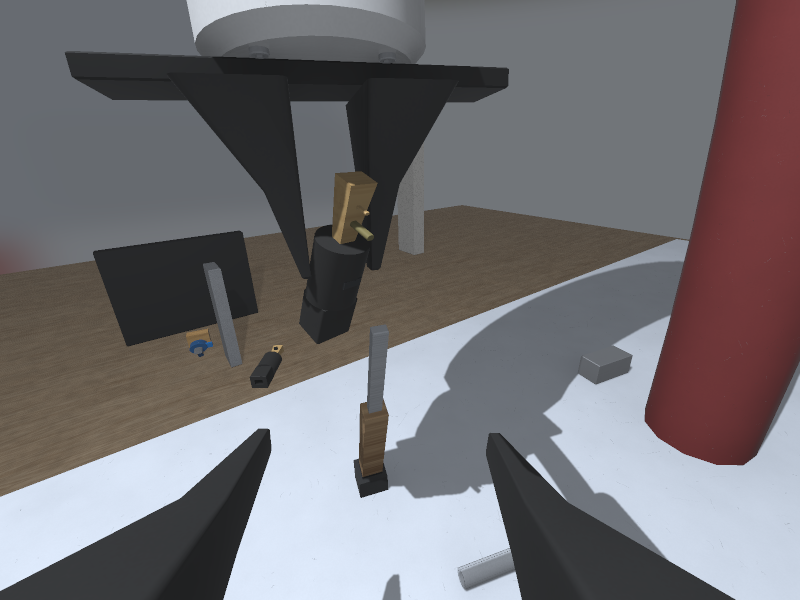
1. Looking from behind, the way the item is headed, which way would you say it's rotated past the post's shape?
Counterclockwise.
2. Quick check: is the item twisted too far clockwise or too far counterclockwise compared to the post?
counterclockwise
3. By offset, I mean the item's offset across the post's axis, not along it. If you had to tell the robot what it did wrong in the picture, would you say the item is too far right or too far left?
I'd say it's too far left.
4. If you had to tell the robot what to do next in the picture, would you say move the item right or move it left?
I'd say move it right.
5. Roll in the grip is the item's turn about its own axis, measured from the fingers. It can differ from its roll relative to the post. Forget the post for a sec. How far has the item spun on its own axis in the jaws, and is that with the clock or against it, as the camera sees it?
26 degrees against the clock
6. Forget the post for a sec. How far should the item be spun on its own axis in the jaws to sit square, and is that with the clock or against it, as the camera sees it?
26 degrees with the clock
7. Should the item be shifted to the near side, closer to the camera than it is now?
No
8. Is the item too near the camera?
Yes
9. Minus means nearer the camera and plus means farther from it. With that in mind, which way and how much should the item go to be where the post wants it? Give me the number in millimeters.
+4 mm
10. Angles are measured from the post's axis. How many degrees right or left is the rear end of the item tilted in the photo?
12° right.
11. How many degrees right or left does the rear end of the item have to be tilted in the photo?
12° left.
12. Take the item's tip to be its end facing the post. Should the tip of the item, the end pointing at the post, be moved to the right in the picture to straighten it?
Yes
